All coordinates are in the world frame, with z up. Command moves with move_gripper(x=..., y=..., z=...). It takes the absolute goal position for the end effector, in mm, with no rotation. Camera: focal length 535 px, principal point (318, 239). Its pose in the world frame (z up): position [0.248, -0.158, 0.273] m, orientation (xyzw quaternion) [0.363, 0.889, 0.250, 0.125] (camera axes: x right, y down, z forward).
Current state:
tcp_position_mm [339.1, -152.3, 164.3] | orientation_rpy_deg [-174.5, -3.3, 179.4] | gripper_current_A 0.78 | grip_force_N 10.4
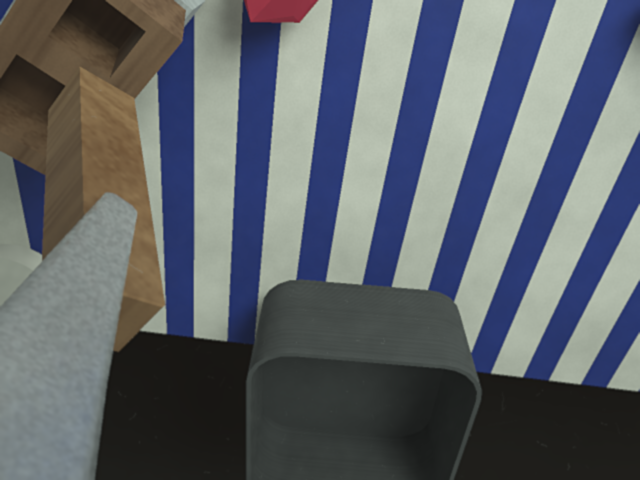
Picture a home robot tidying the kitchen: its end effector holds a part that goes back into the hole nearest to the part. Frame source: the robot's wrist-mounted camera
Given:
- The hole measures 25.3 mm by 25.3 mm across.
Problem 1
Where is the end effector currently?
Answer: [339.1, -152.3, 164.3]
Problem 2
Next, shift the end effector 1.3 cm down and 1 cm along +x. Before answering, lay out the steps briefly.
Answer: Now at [339.1, -152.3, 164.3]
Move by [10.0, 0.0, -13.0]
x: 339.1 + 10.0 = 349.1
y: -152.3 + 0.0 = -152.3
z: 164.3 - 13.0 = 151.3
=> move_gripper(x=349.1, y=-152.3, z=151.3)
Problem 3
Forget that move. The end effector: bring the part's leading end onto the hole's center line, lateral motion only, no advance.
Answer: move_gripper(x=338.3, y=-158.7, z=165.9)
